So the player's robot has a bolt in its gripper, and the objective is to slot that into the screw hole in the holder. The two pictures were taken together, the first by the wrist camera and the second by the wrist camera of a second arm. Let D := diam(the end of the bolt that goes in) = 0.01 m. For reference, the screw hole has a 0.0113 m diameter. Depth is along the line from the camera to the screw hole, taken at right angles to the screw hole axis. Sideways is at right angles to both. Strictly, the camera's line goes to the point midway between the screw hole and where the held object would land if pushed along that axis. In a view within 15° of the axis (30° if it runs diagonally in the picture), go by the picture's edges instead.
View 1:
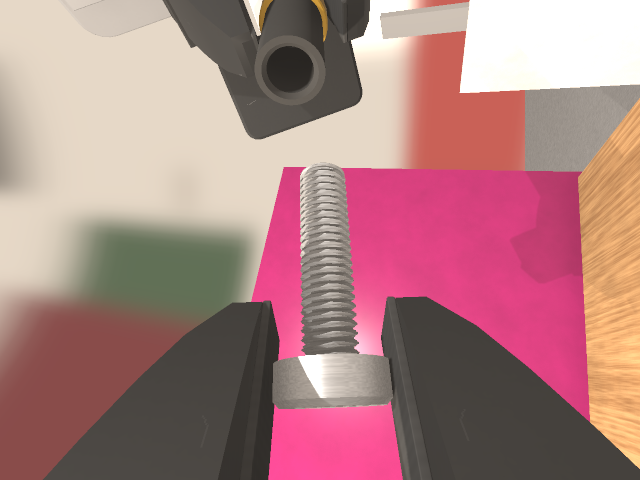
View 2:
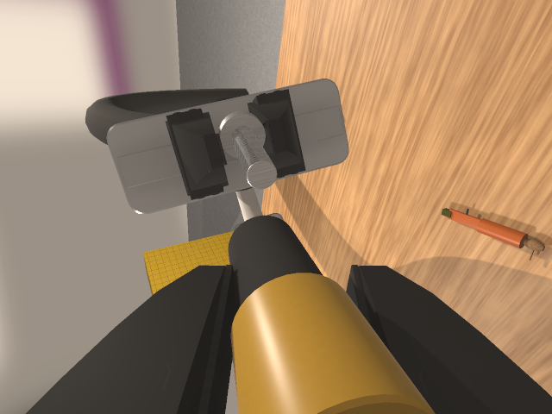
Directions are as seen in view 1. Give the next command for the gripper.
Swing the bolt's tail end 12 deg toward the camera, pivoting on its tip. Shift the bolt 7 mm left and 10 mm toward the camera. Then guide it straight in.
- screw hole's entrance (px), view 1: (290,73)
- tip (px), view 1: (322,175)
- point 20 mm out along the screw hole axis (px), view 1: (286,121)
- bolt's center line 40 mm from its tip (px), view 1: (331,374)
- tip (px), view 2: (262,175)
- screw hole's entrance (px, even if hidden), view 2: (262,247)
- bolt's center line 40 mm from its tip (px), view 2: (242,135)
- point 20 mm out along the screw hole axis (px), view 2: (251,218)
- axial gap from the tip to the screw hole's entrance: 25 mm
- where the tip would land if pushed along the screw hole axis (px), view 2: (280,199)
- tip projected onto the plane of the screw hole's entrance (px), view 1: (319,112)
